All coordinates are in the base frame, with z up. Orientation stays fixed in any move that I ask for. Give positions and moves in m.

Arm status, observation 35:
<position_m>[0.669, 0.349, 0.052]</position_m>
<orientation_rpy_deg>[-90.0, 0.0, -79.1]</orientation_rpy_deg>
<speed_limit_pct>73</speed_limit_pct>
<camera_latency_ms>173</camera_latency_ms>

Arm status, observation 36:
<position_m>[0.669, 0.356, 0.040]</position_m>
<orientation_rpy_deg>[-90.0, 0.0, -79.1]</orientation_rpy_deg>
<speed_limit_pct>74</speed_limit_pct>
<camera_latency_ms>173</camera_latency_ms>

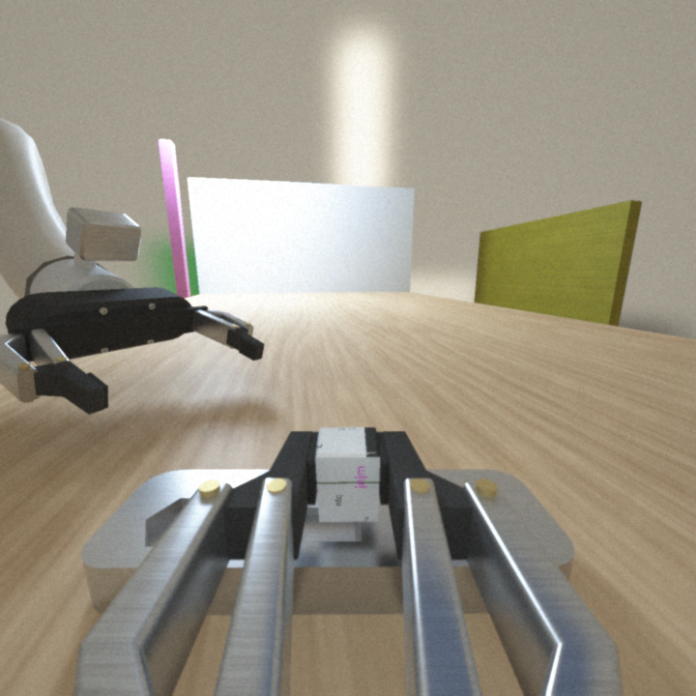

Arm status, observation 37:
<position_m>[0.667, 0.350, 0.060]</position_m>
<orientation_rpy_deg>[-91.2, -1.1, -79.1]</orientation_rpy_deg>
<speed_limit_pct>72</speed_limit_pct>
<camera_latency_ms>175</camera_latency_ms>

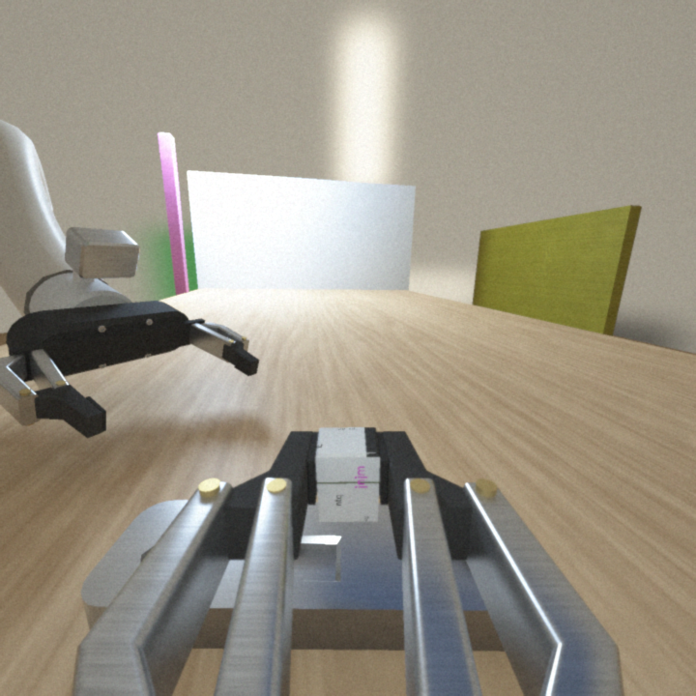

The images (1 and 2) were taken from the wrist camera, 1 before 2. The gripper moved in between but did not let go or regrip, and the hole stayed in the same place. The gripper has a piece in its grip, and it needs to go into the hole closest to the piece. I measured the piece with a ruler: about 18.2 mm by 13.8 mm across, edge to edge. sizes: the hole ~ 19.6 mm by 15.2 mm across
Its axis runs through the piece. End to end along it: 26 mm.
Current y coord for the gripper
0.350 m
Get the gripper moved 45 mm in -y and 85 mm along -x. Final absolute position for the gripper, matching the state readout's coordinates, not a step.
[0.582, 0.305, 0.060]
